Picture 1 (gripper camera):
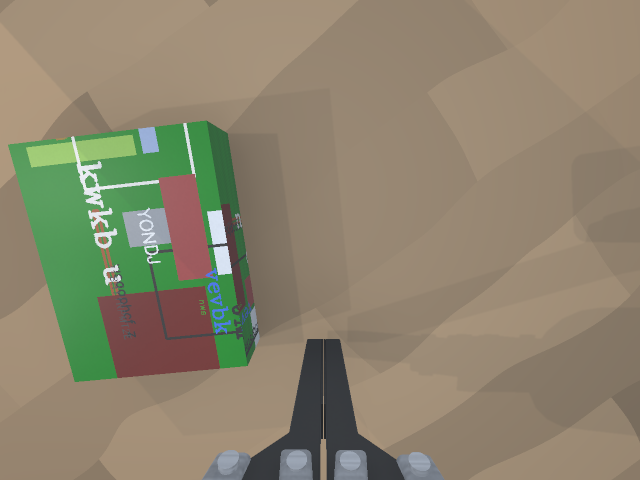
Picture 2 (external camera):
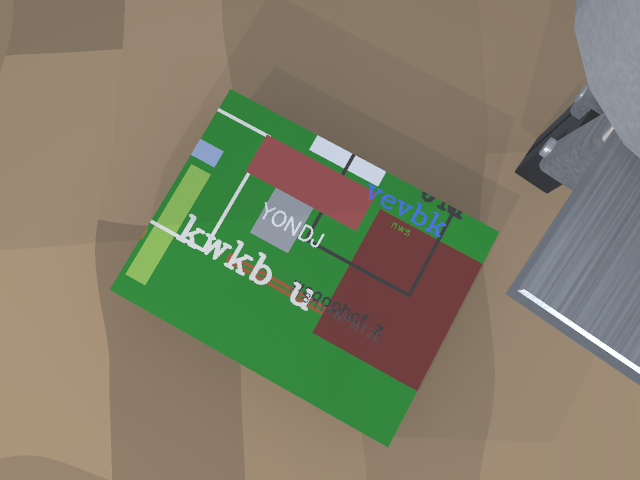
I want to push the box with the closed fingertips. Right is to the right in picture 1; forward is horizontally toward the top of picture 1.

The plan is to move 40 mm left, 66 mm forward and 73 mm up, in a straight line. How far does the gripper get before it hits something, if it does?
All the way

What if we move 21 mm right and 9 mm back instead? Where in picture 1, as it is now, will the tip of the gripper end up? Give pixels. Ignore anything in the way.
(372, 370)

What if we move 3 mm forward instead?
(323, 345)

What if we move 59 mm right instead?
(462, 353)
